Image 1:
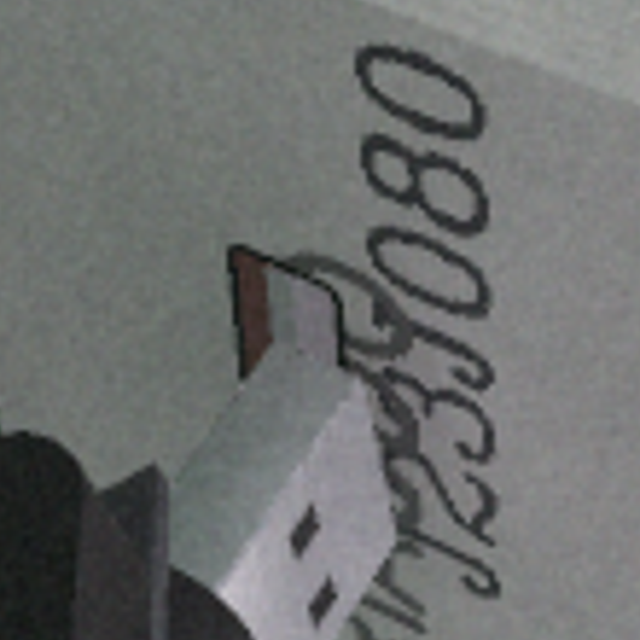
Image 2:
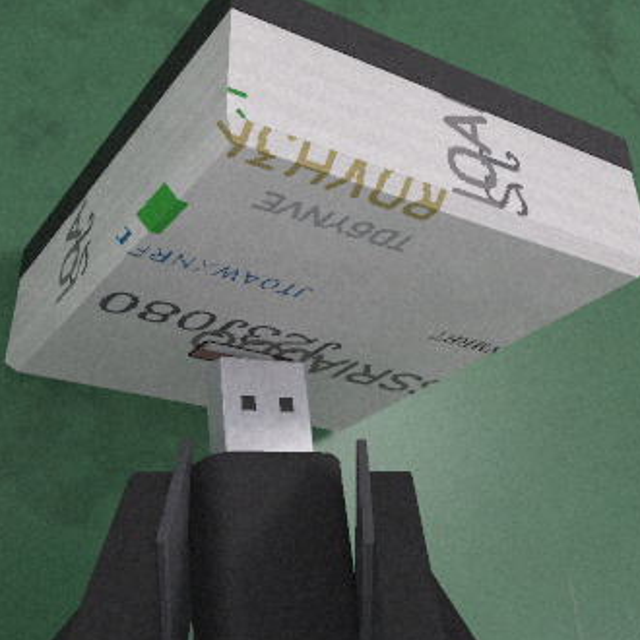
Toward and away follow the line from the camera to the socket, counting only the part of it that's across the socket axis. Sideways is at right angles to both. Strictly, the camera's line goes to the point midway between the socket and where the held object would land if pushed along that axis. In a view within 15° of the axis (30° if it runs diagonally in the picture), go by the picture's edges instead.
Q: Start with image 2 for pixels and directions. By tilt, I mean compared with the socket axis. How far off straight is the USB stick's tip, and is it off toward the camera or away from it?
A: 3°, toward the camera

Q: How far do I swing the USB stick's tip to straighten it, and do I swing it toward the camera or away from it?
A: 3°, away from the camera

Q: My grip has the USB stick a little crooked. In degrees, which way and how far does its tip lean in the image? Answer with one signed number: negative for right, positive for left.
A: 6°

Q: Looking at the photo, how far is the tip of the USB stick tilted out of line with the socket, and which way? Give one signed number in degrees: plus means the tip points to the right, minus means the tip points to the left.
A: -6°

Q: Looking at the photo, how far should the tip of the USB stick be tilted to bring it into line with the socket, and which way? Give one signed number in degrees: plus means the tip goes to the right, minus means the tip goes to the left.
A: 6°

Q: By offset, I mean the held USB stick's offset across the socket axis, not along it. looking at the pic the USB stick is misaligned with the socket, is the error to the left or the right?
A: to the right

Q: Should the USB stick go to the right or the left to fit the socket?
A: It should go to the left.

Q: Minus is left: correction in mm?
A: -1.7 mm

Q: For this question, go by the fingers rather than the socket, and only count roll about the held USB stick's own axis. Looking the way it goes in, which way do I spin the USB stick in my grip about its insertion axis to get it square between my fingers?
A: Counterclockwise

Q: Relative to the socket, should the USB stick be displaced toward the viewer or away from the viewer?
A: Away from the viewer
